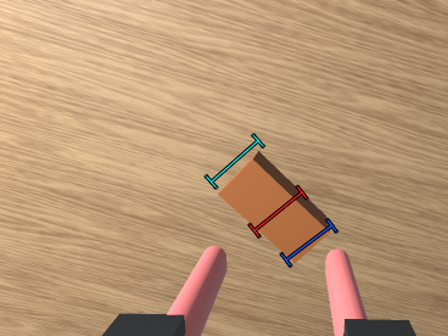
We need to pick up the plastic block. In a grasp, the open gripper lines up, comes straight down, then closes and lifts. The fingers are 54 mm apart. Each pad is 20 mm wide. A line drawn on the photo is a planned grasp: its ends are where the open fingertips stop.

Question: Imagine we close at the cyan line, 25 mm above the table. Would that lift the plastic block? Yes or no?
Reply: No
